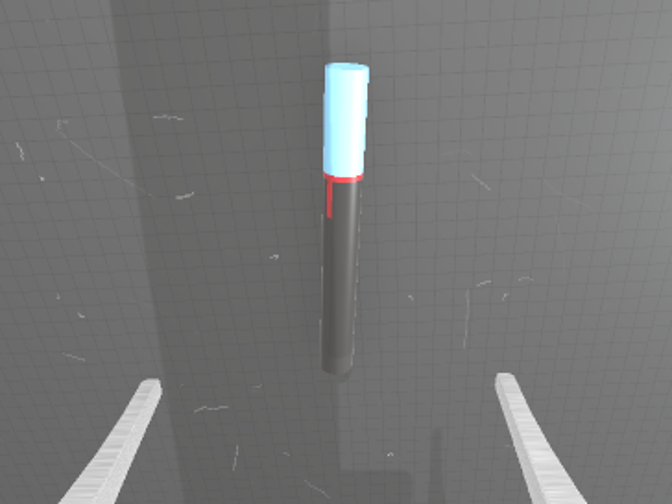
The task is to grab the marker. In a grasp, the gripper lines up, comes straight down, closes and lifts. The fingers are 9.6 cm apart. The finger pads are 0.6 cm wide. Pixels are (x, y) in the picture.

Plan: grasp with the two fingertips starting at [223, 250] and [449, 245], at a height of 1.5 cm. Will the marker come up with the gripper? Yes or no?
No
